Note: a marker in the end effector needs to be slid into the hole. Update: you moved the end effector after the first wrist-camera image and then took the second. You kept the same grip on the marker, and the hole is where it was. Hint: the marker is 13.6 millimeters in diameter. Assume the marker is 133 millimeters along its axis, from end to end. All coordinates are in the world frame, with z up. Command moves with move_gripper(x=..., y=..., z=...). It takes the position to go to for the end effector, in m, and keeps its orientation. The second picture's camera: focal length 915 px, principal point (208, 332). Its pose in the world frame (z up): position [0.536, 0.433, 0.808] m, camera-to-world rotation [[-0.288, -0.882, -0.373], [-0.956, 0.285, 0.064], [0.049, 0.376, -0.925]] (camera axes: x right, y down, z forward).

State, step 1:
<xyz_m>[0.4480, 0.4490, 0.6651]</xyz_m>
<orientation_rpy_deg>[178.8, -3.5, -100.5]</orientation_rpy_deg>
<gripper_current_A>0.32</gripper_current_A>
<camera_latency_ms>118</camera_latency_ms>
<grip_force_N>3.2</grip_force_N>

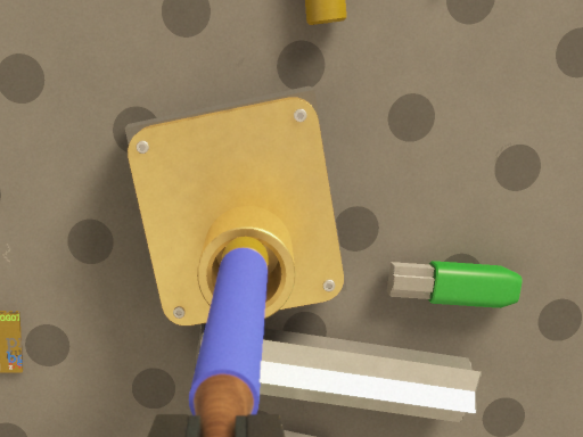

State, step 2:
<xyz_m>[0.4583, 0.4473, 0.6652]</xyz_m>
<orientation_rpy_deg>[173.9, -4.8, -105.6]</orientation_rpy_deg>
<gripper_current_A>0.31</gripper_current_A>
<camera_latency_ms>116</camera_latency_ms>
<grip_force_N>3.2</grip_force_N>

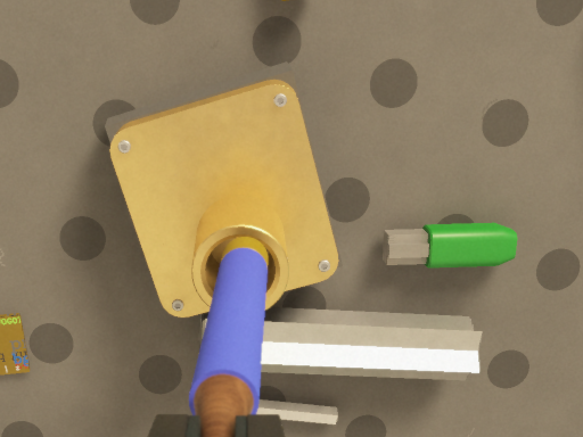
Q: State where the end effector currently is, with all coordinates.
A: [0.4583, 0.4473, 0.6652]

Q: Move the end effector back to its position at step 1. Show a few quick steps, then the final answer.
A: Now at [0.4583, 0.4473, 0.6652]
Move by [-0.0103, 0.0017, -0.0001]
x: 0.4583 - 0.0103 = 0.4480
y: 0.4473 + 0.0017 = 0.4490
z: 0.6652 - 0.0001 = 0.6651
Answer: move_gripper(x=0.4480, y=0.4490, z=0.6651)

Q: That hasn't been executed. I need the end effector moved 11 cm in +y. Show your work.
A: Now at [0.4583, 0.4473, 0.6652]
Move by [0.0000, 0.1100, 0.0000]
x: 0.4583 + 0.0000 = 0.4583
y: 0.4473 + 0.1100 = 0.5573
z: 0.6652 + 0.0000 = 0.6652
Answer: move_gripper(x=0.4583, y=0.5573, z=0.6652)
